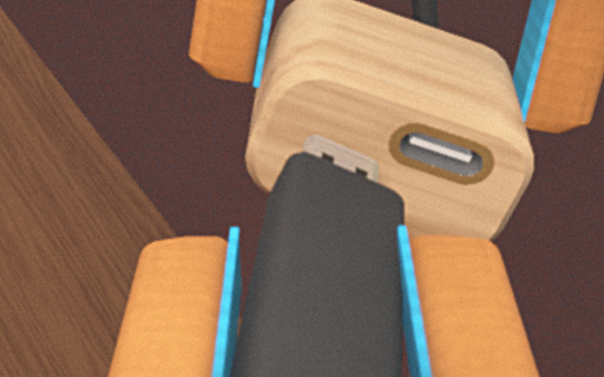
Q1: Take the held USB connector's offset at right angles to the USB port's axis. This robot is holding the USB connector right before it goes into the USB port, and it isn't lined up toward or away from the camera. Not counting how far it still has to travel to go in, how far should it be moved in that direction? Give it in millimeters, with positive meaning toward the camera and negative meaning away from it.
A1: -2.0 mm

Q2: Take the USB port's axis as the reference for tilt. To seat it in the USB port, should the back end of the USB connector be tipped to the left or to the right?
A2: right

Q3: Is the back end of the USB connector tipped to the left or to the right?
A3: left

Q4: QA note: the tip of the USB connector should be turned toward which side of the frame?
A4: Left

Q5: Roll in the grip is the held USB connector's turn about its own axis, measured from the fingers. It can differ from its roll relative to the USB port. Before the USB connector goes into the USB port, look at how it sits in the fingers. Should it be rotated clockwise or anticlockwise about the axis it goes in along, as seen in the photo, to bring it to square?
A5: It should be rotated anticlockwise.

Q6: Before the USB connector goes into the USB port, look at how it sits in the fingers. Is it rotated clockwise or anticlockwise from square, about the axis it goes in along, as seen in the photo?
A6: It's rotated clockwise from square.

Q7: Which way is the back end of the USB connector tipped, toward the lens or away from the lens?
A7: Toward the lens

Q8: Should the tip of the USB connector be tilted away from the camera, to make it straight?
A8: No

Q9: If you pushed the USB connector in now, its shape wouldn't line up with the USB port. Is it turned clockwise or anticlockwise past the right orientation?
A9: It's turned clockwise past it.

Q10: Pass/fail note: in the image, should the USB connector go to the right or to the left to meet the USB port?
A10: To the right
